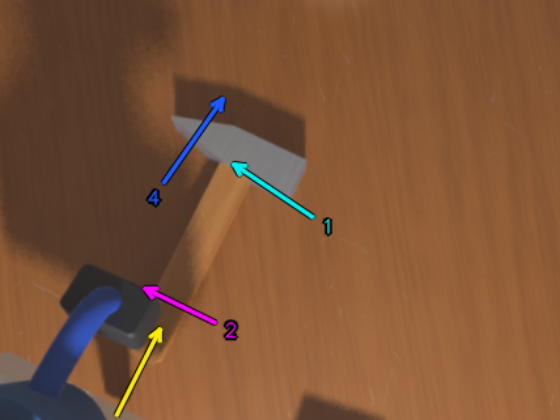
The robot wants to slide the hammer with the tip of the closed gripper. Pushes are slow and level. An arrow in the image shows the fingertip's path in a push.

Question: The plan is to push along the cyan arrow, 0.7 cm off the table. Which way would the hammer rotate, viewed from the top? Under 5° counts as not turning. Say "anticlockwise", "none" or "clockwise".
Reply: none
